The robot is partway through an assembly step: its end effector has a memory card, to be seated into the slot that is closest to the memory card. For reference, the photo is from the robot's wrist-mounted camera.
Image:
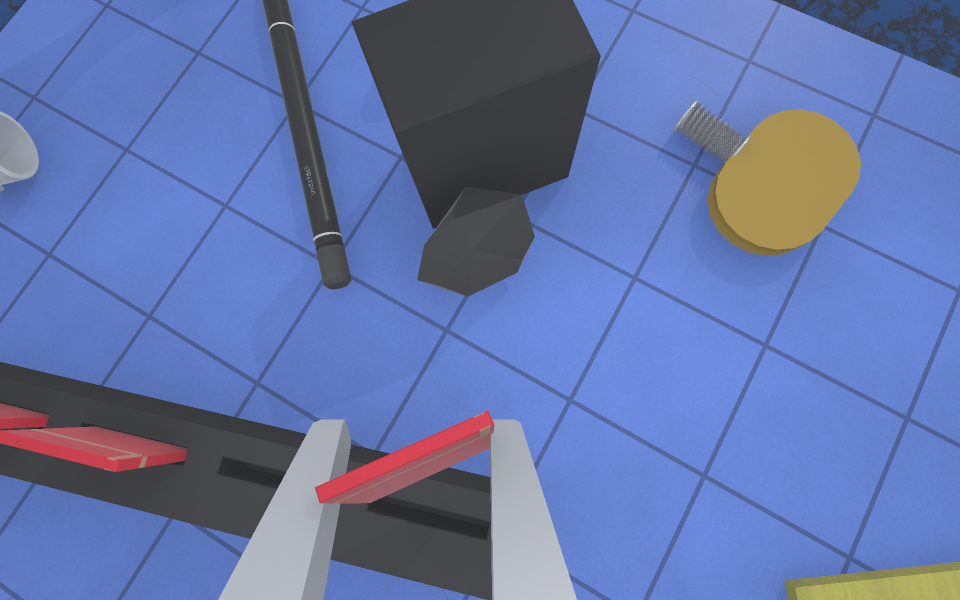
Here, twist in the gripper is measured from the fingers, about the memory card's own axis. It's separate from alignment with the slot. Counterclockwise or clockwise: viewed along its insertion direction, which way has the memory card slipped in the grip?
It has slipped counterclockwise in the grip.
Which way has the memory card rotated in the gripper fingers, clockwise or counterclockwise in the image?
Counterclockwise
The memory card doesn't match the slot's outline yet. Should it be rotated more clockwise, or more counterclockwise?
It should be rotated more clockwise.
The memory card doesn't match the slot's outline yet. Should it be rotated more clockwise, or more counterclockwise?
It should be rotated more clockwise.
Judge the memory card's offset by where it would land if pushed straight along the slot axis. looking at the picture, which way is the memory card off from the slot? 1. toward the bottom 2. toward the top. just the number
2
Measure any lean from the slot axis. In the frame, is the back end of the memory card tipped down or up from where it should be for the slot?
up
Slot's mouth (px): (427, 516)
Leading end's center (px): (429, 469)
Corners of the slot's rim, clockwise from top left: (370, 493), (489, 522), (486, 540), (366, 511)
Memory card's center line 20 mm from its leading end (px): (417, 462)
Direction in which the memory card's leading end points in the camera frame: [0.00, 0.36, 0.93]
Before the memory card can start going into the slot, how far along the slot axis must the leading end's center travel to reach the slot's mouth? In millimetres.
Can't tell exactly when looking along the axis: roughly 10 to 23 mm. A look from the side would help.
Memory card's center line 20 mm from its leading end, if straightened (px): (409, 485)
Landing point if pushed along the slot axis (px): (437, 462)
